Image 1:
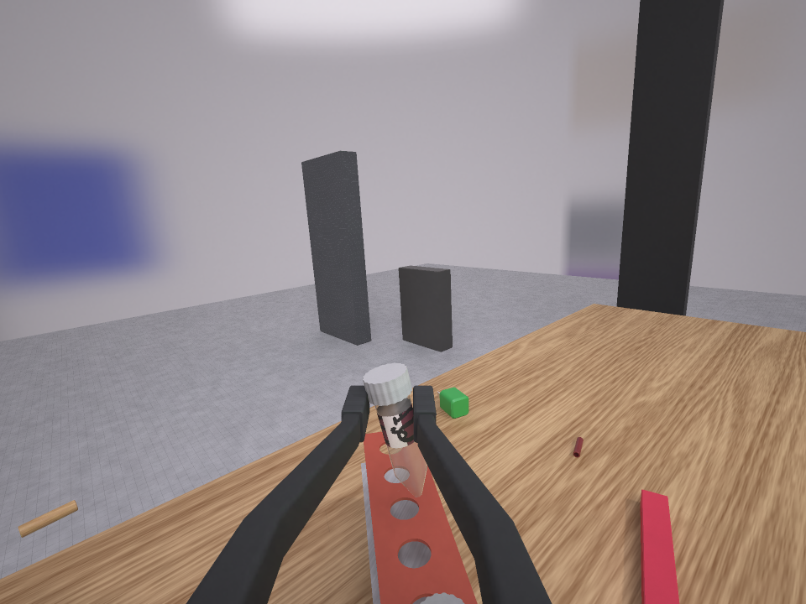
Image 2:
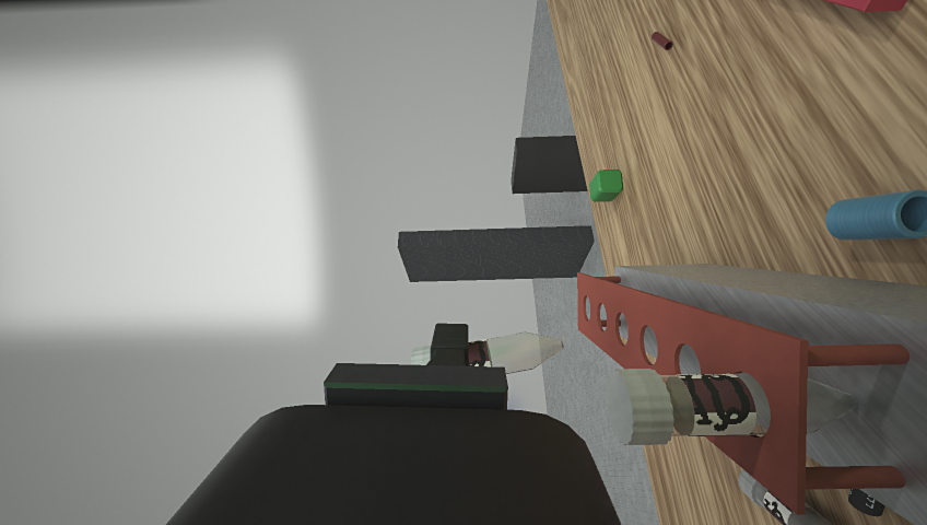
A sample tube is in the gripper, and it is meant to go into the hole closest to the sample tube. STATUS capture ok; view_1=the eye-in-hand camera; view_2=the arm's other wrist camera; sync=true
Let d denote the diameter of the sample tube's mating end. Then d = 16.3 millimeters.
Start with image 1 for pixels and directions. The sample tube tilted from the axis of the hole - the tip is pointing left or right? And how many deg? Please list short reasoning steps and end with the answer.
Tip at (417, 494)
50 mm back along its center line: (392, 402)
If it were straight, that would be at (412, 399)
The difference has a component of 20.0 px left
At about 2.21 px/mm, that's 20.0 / 2.21 = 9.0 mm
Its rear end leans asin(9.0 / 50) = 10° that way, so its tip points right
Answer: Right, 10°
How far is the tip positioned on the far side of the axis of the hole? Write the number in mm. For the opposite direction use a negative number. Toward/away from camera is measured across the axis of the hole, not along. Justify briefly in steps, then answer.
Image 1: tip at (417, 494), hole at (414, 552)
Image 2: tip at (562, 343), hole at (648, 344)
Let g be the gap along the axis, d the offset away from image 1's camera, and s the offset to the right in image 1
s ≈ 3.4 mm
In image 1 it looks 23.3 mm out along the axis: 0.68 g + 0.73 d - 0.01 s = 23.3
In image 2 it looks 33.6 mm out along the axis: 0.92 g + 0.36 d - 0.16 s = 33.6
Solving: g = 38.7 mm, d = -4.1 mm
Answer: -4.1
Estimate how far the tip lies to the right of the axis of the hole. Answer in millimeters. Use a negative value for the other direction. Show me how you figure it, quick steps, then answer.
Tip at (417, 494), hole at (414, 552)
Gap along the axis ≈ 38.8 mm
Pushed straight in, it lands at (421, 559)
Its miss has a component of 6.7 px right
Scale that way ≈ 1.95 px/mm
Offset = 6.7 / 1.95 = 3.4 mm
Answer: 3.4
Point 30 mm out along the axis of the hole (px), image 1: (411, 503)
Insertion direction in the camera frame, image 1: [0.06, 0.97, 0.23]
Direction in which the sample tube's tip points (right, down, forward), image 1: [0.24, 0.95, 0.22]
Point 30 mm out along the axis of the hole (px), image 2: (579, 346)
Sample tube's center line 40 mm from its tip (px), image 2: (471, 361)
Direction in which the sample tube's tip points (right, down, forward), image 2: [0.98, -0.20, -0.07]
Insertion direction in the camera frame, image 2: [1.00, -0.03, -0.02]
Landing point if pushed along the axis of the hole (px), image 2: (653, 341)
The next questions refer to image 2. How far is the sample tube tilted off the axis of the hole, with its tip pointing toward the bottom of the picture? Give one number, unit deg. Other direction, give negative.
-9
